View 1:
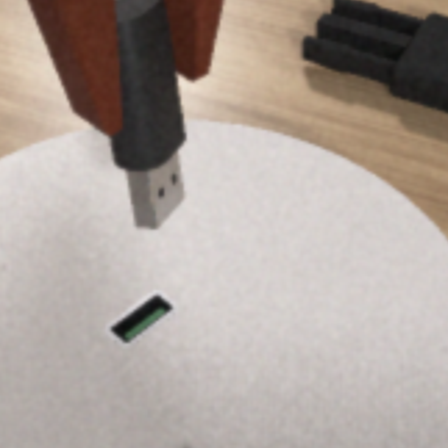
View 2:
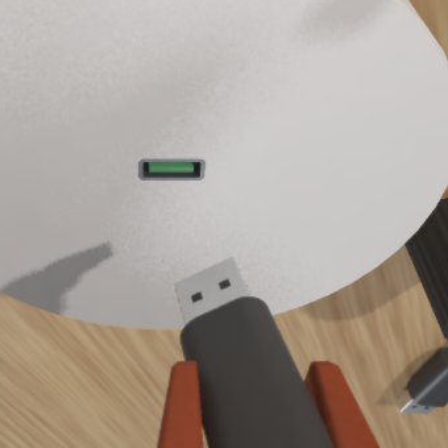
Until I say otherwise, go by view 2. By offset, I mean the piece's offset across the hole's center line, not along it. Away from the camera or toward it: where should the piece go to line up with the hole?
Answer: Toward it
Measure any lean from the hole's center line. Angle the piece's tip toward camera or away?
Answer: toward
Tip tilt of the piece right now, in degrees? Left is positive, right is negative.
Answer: +9°
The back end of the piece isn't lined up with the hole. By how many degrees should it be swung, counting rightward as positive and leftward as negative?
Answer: -9°
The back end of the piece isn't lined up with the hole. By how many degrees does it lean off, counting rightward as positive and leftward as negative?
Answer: +9°
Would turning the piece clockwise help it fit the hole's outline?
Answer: Yes.
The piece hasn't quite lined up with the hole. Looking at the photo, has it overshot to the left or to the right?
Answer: It has overshot to the right.
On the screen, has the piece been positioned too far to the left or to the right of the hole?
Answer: It has been positioned too far to the right.
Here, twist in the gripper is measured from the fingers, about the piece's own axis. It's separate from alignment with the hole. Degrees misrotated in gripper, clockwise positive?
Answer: -24°
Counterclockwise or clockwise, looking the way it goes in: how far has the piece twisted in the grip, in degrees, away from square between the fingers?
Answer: counterclockwise, 24 degrees
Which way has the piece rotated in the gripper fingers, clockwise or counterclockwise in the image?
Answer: Counterclockwise
